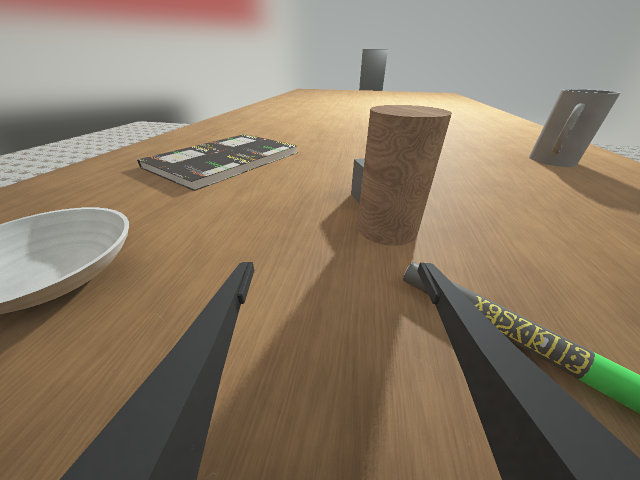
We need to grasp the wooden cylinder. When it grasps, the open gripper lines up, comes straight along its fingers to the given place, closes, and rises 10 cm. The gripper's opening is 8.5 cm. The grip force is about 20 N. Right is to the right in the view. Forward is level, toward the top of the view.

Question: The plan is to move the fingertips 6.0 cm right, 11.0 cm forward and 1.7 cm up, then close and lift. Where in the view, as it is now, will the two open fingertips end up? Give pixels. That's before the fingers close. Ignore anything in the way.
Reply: (351, 163) and (453, 164)

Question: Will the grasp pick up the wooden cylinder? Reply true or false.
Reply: true

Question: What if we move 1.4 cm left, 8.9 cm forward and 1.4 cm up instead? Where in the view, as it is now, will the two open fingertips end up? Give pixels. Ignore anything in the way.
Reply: (257, 175) and (367, 176)
